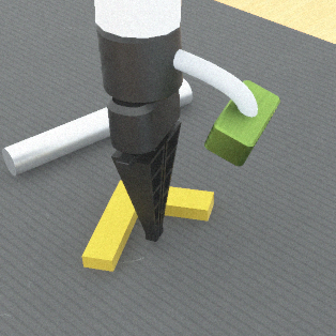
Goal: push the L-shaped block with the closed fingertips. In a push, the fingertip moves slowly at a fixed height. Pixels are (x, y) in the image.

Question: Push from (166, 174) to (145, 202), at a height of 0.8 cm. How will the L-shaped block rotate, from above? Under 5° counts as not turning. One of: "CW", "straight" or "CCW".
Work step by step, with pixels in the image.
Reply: In the image, it goes mostly down.
The center of mass is at (139, 215).
The push's line passes through the center of mass.
Pushing down, through the center of mass, slides it with almost no turn.
Answer: straight
